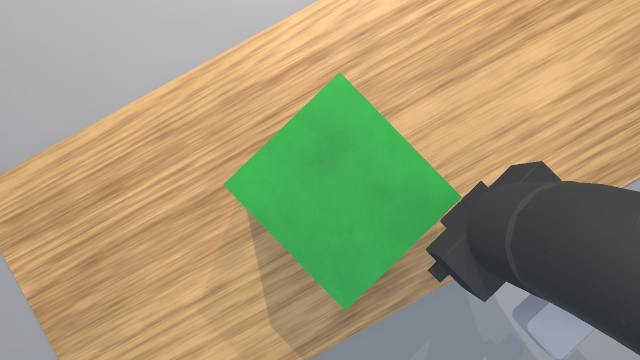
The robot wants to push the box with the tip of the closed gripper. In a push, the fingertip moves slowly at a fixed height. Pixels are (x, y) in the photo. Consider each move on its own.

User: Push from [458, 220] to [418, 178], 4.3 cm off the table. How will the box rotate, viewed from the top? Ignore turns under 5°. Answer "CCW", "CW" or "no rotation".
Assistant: CCW

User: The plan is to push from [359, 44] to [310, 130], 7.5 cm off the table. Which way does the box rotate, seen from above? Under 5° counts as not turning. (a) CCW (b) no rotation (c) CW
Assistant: a
